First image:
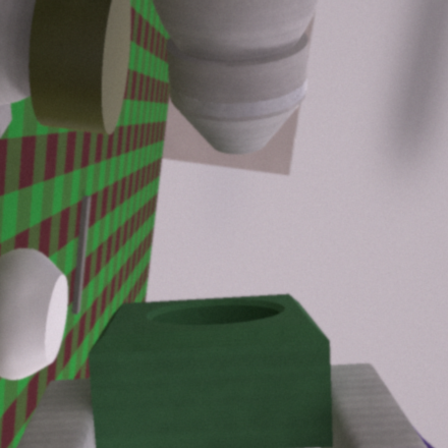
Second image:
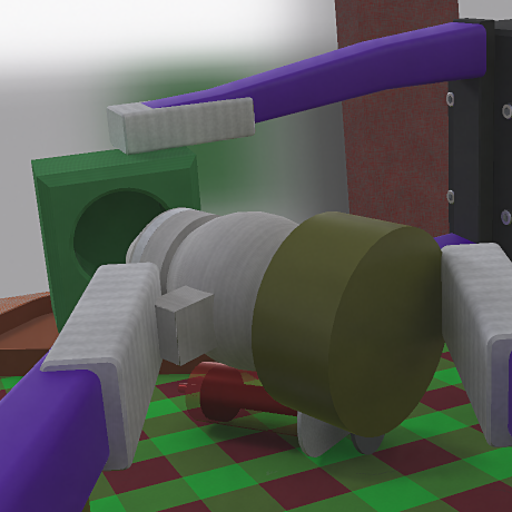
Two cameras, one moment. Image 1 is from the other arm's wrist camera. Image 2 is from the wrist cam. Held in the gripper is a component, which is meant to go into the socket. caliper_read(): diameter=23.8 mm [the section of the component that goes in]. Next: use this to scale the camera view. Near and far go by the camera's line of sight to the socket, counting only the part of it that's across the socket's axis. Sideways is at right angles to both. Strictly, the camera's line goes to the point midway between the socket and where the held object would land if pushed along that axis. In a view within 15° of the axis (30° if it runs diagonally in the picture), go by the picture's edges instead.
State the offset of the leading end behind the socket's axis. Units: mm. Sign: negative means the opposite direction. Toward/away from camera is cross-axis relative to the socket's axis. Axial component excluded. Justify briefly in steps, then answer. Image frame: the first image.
The first image: leading end at [238, 141], socket at [215, 311]
The second image: leading end at [145, 257], socket at [125, 240]
Let g be the gap along the axis, d the offset away from the first image's camera, and s the offset to the right in the first image
s ≈ 5.9 mm
In the first image it looks 30.7 mm out along the axis: 0.98 g + 0.17 d = 30.7
In the second image it looks 1.8 mm across the axis (right is positive): -0.92 d + 0.4 s = 1.8
Solving: g = 31.2 mm, d = 0.6 mm
So: 0.6
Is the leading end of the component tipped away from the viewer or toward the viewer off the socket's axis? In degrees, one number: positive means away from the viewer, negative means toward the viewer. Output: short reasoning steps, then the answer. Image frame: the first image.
If it were straight, the component would be seen about 92° from end-on
It's seen about 64° from end-on
Its rear end leans 92 - 64 = 28° toward the viewer, so its leading end points away from the viewer
So: 28
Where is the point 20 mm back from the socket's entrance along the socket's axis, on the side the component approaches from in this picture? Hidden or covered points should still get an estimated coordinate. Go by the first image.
[209, 204]
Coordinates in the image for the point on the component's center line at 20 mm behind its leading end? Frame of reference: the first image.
[236, 31]
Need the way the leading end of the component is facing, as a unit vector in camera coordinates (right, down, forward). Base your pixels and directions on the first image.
[0.05, 0.79, 0.61]
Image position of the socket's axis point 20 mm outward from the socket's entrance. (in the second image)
[140, 267]
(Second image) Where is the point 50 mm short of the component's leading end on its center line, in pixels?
[335, 314]
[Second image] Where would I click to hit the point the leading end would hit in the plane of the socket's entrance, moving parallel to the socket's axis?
[120, 217]
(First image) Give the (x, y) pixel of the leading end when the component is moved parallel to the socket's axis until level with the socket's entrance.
[246, 308]
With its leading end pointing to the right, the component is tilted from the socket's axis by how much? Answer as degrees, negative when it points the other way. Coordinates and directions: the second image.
-26
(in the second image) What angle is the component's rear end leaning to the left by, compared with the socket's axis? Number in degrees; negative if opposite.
-26
